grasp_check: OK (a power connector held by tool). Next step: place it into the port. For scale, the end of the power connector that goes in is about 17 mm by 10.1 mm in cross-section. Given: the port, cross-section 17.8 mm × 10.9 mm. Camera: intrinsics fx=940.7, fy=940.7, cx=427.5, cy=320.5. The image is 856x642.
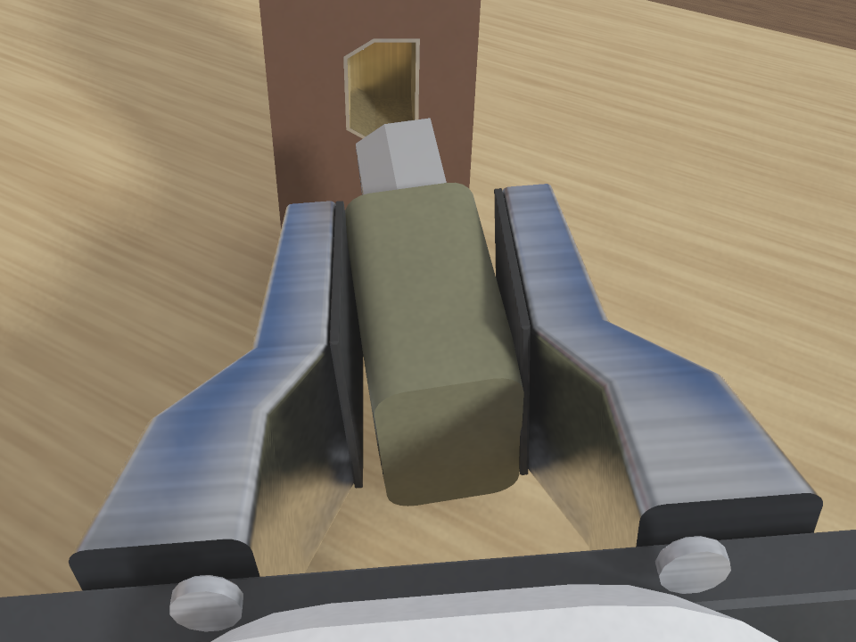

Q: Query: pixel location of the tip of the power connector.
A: (396, 171)
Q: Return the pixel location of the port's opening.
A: (381, 94)
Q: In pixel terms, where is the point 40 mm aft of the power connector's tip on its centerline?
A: (443, 408)
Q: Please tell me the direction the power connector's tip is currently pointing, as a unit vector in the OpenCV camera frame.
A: [-0.15, -0.75, 0.64]
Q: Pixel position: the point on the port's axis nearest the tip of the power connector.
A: (384, 193)
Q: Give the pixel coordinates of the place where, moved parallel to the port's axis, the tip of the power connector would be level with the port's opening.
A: (391, 73)
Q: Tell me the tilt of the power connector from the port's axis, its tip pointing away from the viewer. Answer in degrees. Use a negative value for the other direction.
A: -8.7
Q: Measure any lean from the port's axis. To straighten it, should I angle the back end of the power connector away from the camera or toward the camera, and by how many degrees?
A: Toward the camera, 8.7 degrees
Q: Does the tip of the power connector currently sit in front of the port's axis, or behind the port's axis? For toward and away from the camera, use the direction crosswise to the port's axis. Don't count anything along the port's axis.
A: In front
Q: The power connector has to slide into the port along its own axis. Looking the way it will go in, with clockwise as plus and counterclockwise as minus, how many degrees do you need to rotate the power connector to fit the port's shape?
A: +4.8°
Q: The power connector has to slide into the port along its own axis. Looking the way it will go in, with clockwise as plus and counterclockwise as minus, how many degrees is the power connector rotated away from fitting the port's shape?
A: -4.8°
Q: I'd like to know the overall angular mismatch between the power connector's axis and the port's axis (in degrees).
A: 10.5°
